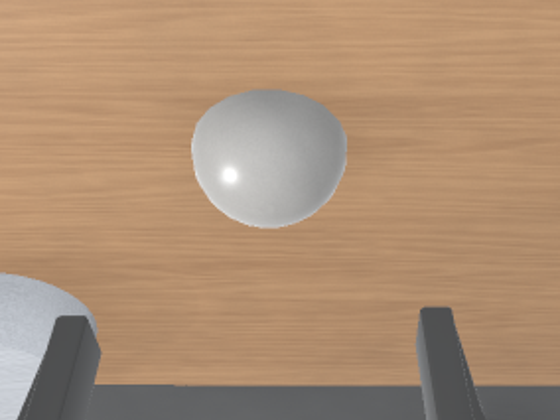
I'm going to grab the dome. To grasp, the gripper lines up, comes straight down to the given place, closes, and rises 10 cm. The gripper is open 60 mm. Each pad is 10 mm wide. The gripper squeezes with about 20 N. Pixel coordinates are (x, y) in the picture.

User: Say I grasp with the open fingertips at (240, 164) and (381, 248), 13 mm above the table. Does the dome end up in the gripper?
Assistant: No.
